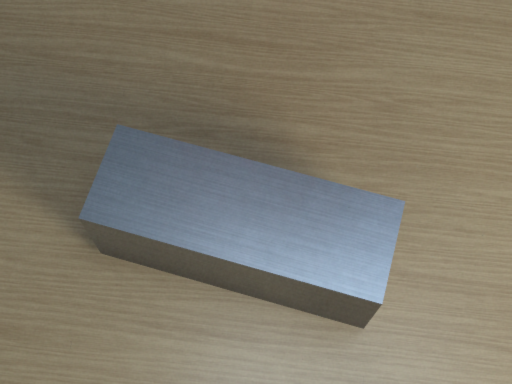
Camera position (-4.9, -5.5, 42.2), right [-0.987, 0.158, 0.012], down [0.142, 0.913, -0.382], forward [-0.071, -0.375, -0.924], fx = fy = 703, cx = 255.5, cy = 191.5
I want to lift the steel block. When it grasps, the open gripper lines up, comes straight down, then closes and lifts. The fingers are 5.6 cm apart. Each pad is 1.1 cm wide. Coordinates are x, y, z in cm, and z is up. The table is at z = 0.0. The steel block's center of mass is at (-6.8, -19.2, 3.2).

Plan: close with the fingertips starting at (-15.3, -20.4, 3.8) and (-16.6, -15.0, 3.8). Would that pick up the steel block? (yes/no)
no
